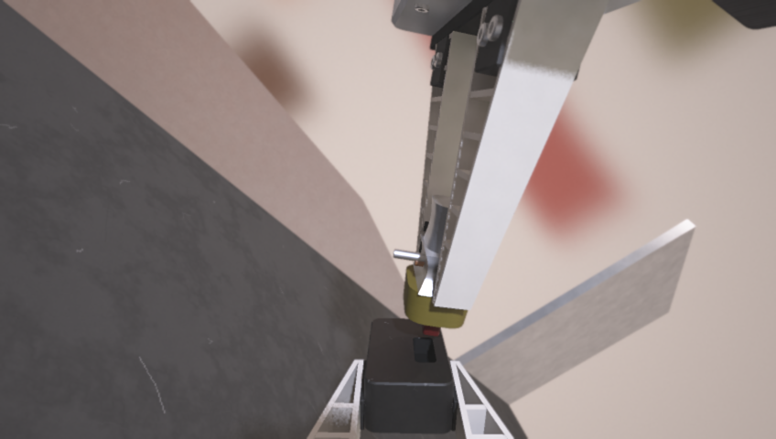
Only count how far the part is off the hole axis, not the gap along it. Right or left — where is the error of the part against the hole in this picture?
Right

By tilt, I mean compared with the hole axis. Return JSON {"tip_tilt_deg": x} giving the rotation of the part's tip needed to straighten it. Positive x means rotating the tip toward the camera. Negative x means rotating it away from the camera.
{"tip_tilt_deg": 3}

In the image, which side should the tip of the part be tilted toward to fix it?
Right

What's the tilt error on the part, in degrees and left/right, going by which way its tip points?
9° left

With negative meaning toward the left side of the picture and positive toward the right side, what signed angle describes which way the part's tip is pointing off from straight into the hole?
-9°

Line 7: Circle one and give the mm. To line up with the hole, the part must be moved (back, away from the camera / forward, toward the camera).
Forward, toward the camera, 11.3 mm

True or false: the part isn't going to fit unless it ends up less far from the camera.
True

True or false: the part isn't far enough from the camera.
False

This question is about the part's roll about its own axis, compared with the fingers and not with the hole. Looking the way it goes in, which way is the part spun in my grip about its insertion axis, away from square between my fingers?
Clockwise

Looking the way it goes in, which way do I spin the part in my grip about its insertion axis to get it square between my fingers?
Counterclockwise
